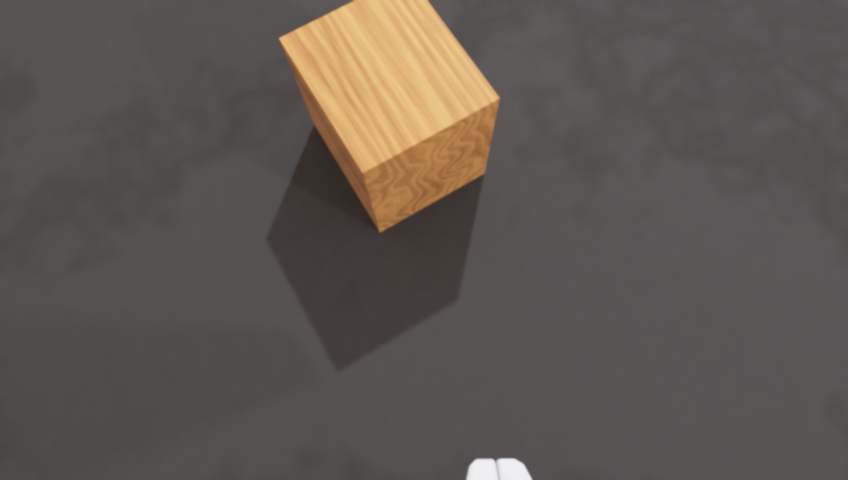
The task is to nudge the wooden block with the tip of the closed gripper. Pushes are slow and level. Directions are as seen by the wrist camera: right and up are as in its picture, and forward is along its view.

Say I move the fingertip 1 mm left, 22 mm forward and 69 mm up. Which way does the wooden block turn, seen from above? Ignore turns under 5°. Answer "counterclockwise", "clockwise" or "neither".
counterclockwise

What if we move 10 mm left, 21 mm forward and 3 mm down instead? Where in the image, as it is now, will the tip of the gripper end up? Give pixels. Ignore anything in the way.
(435, 446)

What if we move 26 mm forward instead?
(479, 423)
